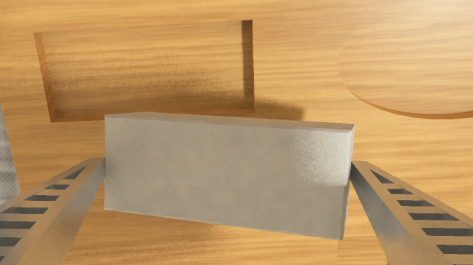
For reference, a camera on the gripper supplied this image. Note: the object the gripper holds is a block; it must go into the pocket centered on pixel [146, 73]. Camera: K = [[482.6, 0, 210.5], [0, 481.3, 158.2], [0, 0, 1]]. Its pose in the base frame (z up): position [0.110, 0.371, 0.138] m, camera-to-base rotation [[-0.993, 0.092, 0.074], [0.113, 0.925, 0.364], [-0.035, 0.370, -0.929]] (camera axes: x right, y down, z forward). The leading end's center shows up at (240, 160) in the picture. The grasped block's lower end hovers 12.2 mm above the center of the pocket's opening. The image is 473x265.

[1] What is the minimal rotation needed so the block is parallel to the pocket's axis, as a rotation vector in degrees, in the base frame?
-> [-15, -15, 0]
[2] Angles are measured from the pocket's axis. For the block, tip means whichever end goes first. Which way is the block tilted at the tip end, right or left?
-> Right
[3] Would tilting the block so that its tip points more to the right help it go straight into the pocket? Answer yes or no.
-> no
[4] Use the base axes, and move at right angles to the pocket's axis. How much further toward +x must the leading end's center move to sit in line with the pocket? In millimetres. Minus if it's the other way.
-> 23.3
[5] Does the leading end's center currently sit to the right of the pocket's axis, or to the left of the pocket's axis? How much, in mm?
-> right, 29.9 mm
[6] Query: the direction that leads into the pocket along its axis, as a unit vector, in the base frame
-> [0.00, 0.00, -1.00]
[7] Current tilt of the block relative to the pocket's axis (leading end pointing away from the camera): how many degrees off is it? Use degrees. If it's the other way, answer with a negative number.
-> 10
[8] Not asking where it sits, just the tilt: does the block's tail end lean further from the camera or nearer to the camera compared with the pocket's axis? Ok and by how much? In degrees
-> nearer, 10°
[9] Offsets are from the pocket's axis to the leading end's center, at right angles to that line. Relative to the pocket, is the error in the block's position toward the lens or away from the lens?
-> Away from the lens
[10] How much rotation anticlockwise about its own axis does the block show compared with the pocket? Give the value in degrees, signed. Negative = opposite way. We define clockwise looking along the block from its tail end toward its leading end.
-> -3
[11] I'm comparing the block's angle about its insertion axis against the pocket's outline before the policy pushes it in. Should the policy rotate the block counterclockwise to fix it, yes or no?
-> Yes.
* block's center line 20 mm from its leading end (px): (218, 172)
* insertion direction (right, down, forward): [0.03, -0.37, 0.93]
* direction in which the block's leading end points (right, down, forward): [0.31, -0.13, 0.94]
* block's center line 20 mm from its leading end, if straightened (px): (242, 194)
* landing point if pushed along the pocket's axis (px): (239, 145)
